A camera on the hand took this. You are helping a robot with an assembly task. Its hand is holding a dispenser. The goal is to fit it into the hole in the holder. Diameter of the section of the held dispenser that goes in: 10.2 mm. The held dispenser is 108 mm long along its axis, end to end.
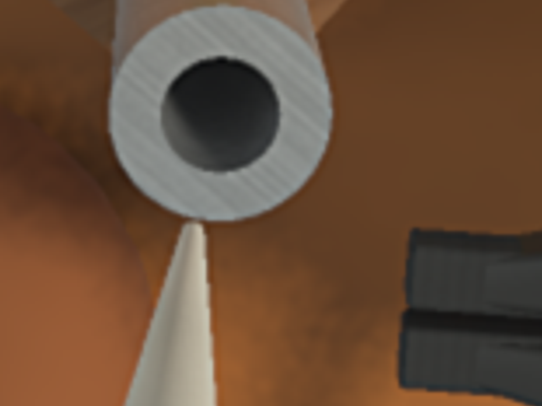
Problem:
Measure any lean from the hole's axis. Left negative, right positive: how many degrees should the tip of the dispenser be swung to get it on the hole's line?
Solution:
-4.2°

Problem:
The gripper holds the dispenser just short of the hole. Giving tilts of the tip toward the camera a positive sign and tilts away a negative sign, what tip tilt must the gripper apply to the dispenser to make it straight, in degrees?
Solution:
-5.1°

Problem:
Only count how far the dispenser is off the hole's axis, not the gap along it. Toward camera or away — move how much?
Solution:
4.8 mm toward the camera.

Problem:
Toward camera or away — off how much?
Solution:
4.8 mm away from the camera.

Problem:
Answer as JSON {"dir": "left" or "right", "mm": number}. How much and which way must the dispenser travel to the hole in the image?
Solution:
{"dir": "right", "mm": 3.6}

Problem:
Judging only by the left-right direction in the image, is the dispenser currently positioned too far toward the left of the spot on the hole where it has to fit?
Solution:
Yes

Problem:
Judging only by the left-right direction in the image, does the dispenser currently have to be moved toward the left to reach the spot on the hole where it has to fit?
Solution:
No
